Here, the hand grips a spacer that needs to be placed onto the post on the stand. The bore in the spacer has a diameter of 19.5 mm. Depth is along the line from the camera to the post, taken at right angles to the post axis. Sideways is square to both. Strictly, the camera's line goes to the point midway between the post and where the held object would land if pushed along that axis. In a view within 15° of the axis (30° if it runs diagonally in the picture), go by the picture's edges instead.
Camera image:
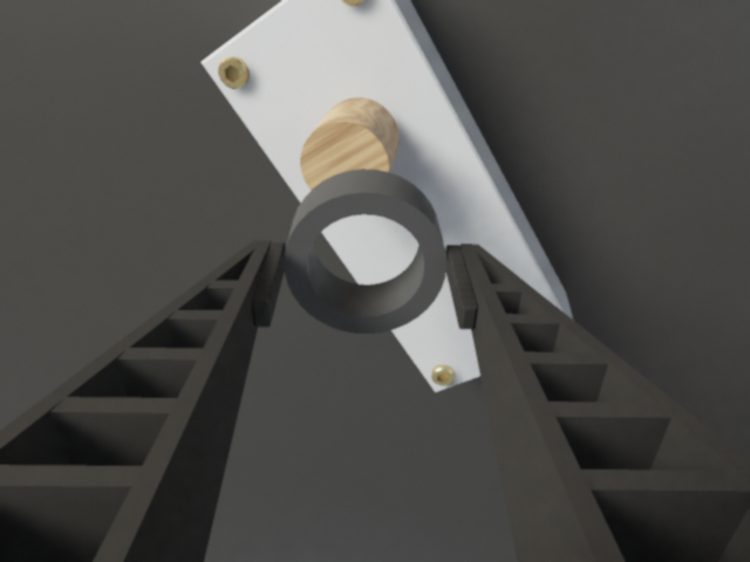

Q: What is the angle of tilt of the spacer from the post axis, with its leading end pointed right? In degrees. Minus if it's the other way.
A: -7.9
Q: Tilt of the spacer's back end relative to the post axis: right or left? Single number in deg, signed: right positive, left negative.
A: 7.9
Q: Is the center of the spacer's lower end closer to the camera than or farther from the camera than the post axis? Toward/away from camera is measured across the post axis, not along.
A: farther
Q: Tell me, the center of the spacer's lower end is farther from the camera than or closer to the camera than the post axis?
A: farther
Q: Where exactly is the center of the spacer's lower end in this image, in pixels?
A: [366, 239]
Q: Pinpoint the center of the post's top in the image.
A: [344, 166]
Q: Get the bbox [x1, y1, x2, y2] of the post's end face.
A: [300, 122, 388, 208]
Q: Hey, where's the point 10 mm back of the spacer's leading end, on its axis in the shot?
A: [365, 266]
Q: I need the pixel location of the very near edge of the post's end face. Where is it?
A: [360, 126]
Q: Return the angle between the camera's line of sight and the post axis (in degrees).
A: 22.6 degrees
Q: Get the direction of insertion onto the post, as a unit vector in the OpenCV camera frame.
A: [0.14, -0.51, 0.85]
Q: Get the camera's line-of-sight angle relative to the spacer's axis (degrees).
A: 27.1 degrees
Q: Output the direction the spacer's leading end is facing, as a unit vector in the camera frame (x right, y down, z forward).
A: [-0.01, -0.52, 0.85]
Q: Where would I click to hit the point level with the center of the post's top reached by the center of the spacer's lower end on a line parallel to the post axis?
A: [374, 215]
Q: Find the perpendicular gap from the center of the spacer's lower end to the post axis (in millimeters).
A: 11 mm
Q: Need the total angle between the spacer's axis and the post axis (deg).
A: 8.5 degrees
